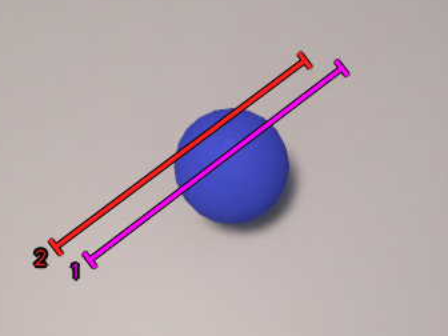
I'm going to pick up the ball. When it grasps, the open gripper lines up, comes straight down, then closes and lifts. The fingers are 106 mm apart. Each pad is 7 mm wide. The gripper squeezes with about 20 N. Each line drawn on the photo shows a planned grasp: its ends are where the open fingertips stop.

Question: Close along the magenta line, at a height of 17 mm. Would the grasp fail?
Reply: No
